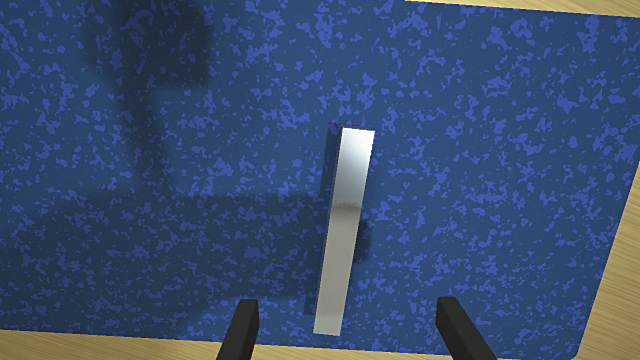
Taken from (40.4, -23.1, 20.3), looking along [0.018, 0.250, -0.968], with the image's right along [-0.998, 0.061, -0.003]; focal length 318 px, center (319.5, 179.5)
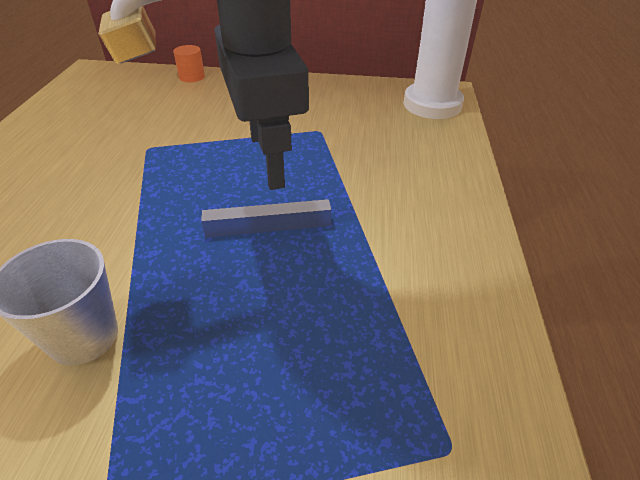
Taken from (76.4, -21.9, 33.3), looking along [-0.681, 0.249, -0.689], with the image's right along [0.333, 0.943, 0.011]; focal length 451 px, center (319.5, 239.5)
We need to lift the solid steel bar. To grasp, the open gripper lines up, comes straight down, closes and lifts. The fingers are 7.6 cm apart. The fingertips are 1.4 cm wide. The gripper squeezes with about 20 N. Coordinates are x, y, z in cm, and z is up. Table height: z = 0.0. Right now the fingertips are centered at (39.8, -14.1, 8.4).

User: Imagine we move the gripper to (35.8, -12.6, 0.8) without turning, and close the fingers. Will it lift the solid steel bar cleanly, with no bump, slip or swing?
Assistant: No

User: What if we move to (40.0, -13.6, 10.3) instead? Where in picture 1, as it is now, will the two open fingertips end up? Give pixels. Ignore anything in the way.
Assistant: (246, 356) and (446, 354)

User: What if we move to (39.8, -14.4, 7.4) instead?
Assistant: (262, 293) and (428, 291)

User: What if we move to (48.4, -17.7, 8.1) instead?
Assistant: (47, 244) and (228, 242)

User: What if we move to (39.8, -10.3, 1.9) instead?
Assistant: (284, 297) and (399, 296)

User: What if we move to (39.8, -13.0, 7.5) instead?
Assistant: (265, 319) and (427, 318)

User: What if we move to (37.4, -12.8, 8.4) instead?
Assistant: (317, 335) and (490, 333)

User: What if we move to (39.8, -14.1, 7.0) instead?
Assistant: (264, 292) and (424, 290)

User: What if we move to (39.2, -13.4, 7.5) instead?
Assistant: (278, 313) and (442, 311)
